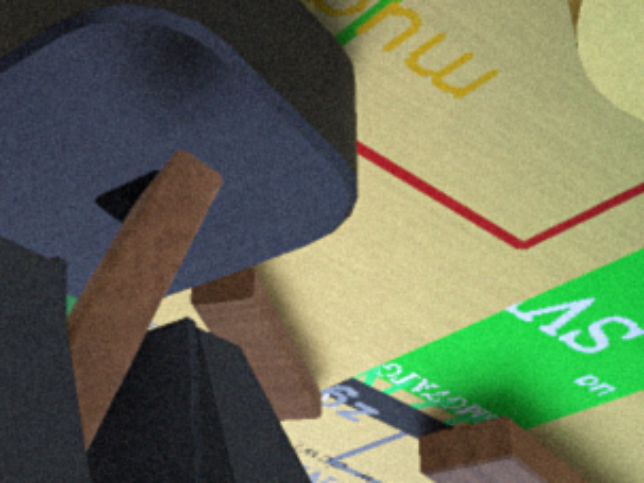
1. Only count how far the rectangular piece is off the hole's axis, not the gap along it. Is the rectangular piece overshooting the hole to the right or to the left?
right

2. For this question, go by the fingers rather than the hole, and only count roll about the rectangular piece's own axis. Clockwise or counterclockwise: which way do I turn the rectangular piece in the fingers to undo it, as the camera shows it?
clockwise

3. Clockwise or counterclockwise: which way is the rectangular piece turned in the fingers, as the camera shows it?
counterclockwise

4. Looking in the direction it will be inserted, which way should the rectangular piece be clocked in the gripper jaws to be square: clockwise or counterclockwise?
Clockwise

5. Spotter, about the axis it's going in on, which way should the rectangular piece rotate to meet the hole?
Clockwise

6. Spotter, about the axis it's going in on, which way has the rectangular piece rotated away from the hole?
Counterclockwise

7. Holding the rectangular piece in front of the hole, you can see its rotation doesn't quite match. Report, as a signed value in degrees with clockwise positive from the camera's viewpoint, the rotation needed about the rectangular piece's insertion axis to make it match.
+23 degrees

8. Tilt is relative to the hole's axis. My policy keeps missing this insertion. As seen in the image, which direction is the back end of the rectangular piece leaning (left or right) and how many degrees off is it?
Left, 15 degrees

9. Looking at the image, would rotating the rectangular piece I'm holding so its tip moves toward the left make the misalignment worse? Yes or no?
No

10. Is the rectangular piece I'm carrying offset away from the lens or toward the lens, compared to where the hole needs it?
It's offset toward the lens.

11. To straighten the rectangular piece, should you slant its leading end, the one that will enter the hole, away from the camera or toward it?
toward
